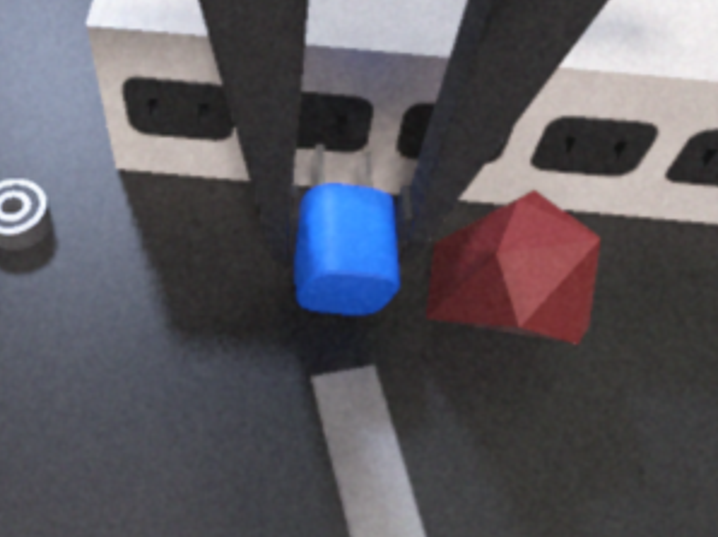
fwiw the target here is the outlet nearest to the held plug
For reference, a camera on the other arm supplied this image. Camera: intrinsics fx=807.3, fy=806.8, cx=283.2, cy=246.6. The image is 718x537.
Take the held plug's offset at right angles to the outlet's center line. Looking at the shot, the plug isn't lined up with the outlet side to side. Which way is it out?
Right

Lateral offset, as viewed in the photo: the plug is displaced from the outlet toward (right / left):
Right

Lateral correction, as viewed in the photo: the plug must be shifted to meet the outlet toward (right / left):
Left

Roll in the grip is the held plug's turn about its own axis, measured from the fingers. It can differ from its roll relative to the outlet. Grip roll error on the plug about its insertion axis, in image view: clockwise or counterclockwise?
clockwise

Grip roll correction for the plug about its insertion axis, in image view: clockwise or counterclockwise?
counterclockwise

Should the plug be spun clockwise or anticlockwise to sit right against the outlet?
anticlockwise

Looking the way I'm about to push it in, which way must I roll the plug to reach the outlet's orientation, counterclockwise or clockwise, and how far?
Counterclockwise, 13°.

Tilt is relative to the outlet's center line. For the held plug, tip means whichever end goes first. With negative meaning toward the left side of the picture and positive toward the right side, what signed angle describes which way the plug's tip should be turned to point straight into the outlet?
+5°

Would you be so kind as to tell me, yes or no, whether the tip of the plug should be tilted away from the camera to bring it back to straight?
Yes

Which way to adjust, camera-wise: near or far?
Near.
